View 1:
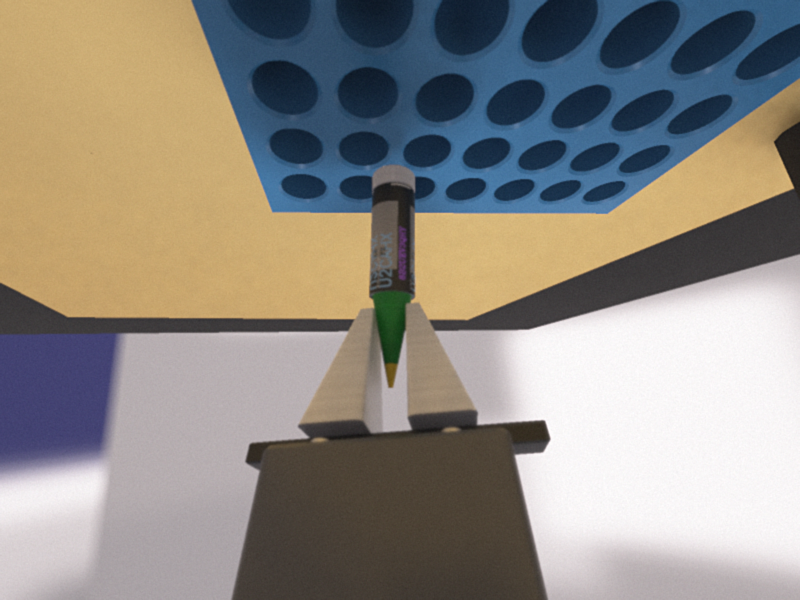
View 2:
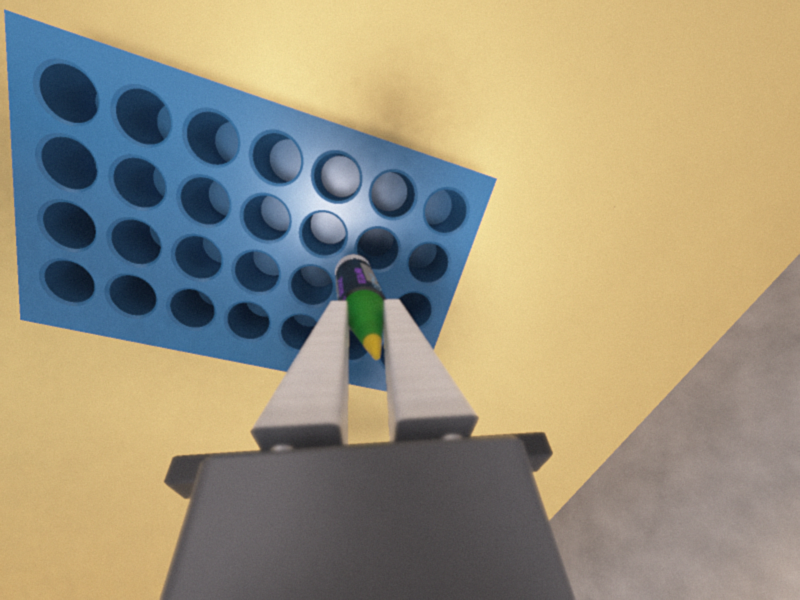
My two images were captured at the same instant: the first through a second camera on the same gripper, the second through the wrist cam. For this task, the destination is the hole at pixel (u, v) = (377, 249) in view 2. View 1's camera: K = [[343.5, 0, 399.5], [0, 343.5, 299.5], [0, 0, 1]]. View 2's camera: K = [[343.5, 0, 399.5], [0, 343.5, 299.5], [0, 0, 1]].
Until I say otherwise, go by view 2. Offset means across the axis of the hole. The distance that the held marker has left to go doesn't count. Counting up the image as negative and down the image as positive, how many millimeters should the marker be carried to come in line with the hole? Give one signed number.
-6.6 mm

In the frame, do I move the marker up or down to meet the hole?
up

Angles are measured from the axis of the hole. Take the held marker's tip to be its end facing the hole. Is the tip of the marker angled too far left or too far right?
Too far left

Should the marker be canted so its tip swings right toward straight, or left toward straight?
Right

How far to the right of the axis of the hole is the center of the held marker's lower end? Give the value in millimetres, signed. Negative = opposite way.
-13.4

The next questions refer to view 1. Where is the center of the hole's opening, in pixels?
(364, 152)

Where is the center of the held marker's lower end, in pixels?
(393, 176)

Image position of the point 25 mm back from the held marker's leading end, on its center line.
(393, 230)

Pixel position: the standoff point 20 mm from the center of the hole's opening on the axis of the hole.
(366, 190)

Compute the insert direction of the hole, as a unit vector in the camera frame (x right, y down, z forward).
[-0.09, -0.96, 0.27]

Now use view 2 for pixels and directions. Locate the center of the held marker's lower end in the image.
(353, 271)

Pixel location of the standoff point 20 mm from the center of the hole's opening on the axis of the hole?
(379, 258)

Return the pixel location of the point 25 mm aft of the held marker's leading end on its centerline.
(357, 286)

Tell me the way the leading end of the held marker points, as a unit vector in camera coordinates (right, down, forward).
[-0.20, -0.34, 0.92]

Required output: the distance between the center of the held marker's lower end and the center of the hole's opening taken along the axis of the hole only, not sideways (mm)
19.8

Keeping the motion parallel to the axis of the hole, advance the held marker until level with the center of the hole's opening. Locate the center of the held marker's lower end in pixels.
(354, 262)

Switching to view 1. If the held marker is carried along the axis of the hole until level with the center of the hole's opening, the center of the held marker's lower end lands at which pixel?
(390, 137)
